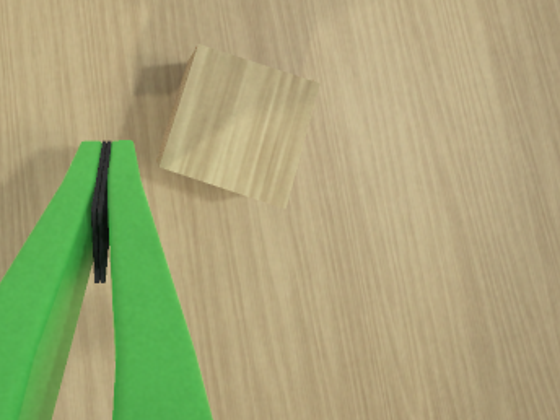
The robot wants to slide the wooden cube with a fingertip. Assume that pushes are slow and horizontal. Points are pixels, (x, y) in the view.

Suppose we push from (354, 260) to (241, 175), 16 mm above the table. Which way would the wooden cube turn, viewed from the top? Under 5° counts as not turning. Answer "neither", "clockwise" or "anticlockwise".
clockwise
